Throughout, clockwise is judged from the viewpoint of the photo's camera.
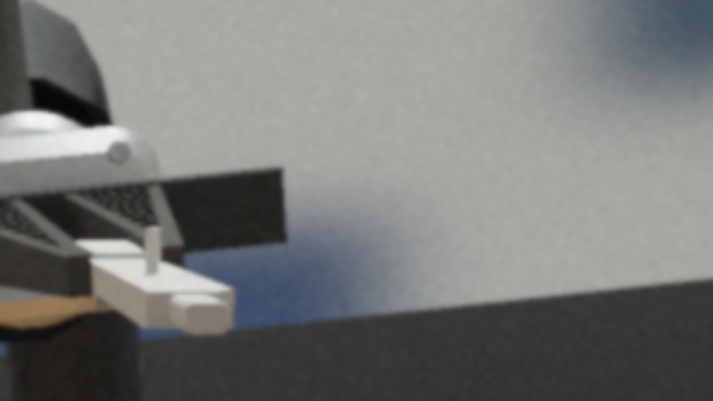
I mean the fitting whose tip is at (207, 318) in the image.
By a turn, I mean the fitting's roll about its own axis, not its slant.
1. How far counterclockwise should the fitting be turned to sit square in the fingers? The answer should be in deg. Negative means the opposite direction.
5.7
